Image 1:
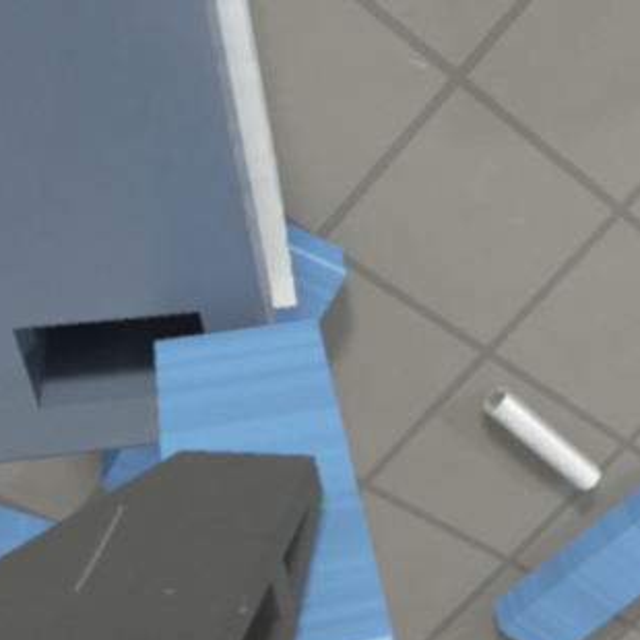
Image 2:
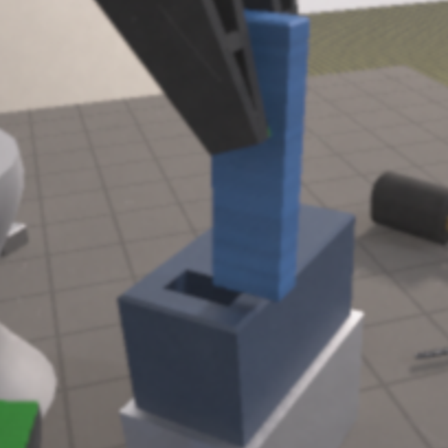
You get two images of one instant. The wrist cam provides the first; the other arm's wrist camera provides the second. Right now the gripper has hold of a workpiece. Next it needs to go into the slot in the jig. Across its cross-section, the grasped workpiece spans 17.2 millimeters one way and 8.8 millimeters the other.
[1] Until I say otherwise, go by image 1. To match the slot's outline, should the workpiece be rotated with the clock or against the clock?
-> with
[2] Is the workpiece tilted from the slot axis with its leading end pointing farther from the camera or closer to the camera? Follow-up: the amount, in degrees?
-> farther, 4°
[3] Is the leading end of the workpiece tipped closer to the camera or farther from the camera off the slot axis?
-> farther
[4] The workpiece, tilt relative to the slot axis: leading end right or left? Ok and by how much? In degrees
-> left, 1°
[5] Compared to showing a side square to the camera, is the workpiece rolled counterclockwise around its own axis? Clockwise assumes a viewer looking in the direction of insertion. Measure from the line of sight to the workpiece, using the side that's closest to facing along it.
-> yes
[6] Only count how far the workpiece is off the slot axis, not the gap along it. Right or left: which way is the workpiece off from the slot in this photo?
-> It's off to the right.
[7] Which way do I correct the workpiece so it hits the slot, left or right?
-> left
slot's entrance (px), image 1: (119, 360)
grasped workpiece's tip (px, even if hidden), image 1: (245, 361)
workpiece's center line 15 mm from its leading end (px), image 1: (255, 429)
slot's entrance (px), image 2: (206, 287)
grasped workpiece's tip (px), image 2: (253, 286)
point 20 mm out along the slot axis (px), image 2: (199, 211)
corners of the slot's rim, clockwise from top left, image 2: (161, 288), (186, 269), (250, 285), (228, 306)
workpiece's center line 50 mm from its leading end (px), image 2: (258, 64)
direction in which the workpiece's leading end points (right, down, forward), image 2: [-0.03, 0.85, 0.52]
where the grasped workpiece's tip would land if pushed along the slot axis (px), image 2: (254, 299)
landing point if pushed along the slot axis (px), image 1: (244, 345)
